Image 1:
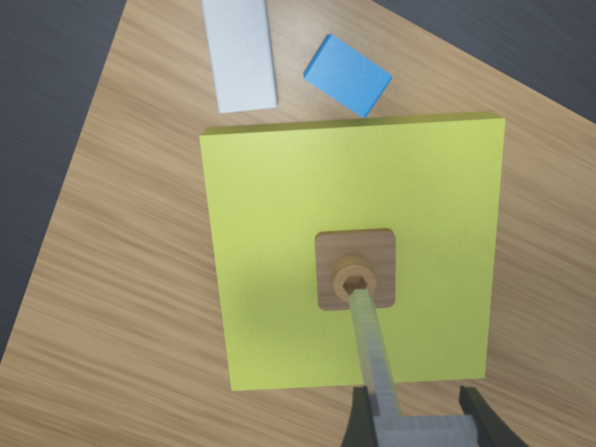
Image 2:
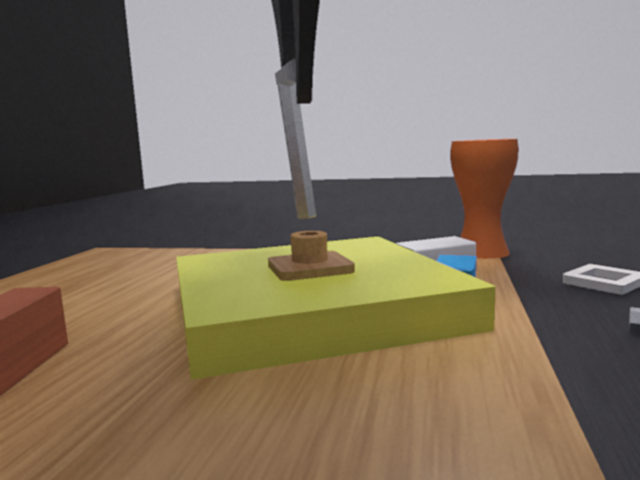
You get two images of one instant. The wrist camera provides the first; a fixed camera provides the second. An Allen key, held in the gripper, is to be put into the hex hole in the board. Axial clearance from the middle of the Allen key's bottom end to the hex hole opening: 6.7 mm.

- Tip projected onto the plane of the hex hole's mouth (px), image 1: (358, 287)
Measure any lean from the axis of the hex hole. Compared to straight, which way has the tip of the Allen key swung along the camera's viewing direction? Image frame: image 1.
Toward the camera
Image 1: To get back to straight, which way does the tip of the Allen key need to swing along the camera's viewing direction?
Away from the camera
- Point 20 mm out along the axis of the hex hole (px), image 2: (306, 182)
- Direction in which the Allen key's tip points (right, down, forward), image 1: [-0.02, -0.44, 0.90]
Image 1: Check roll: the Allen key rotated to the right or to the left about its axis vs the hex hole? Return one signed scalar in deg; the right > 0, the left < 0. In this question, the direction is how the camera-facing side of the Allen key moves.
3.3
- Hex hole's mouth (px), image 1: (355, 285)
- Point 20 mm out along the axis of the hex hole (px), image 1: (362, 318)
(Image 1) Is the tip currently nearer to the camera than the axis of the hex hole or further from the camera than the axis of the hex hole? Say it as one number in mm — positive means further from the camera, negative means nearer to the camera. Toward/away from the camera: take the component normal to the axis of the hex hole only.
0.9
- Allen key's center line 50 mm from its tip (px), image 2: (287, 83)
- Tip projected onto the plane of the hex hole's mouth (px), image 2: (307, 234)
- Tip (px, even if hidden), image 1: (360, 297)
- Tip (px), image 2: (306, 217)
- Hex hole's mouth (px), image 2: (308, 233)
